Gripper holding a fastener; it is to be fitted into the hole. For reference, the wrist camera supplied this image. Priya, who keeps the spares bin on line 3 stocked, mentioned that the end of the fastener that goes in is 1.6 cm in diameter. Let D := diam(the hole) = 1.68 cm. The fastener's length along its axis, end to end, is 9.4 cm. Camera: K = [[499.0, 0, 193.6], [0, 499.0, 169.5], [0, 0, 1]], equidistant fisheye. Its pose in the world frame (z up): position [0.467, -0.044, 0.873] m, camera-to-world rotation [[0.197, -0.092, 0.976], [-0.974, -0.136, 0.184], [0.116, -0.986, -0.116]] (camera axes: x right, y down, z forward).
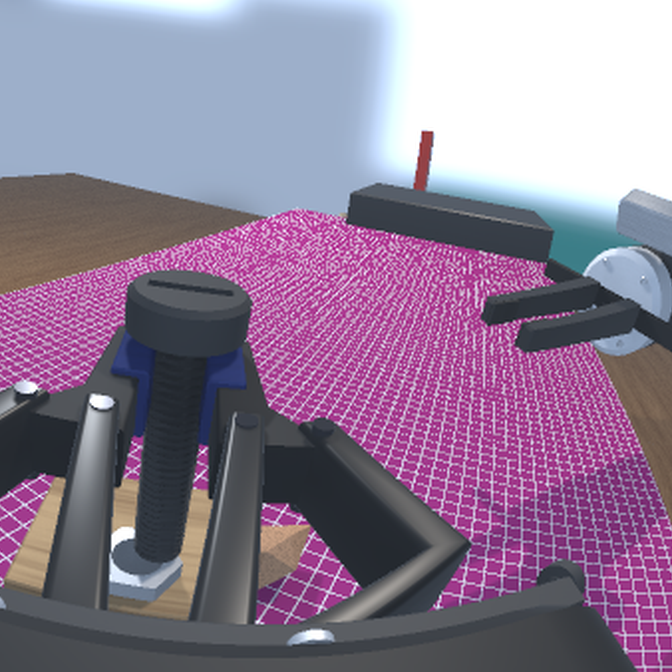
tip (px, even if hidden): [157, 546]
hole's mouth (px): [137, 556]
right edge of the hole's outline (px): [163, 559]
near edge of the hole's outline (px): [135, 575]
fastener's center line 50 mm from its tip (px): [172, 434]
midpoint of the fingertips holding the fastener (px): [180, 360]
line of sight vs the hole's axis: 39°
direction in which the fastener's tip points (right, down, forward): [-0.12, 0.99, 0.12]
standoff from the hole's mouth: 2 mm
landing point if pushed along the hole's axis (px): [157, 550]
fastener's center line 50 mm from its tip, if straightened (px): [172, 434]
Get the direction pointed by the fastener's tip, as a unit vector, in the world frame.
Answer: [0.00, 0.00, -1.00]
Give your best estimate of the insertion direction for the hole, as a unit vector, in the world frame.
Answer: [0.00, 0.00, -1.00]
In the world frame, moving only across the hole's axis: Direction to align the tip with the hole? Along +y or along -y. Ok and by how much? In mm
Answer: +y, 5 mm
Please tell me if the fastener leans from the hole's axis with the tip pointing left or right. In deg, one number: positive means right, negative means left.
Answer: 0
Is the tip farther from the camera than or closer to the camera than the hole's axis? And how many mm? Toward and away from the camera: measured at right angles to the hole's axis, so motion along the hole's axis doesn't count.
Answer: farther, 4 mm
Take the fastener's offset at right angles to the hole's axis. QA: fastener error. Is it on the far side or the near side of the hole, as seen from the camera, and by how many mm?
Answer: Far side, 4 mm
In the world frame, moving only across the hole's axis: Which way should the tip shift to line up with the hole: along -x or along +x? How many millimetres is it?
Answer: -x, 5 mm
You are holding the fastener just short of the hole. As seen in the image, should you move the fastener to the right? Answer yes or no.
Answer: No
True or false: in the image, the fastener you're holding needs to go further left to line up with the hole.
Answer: True
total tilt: 0°
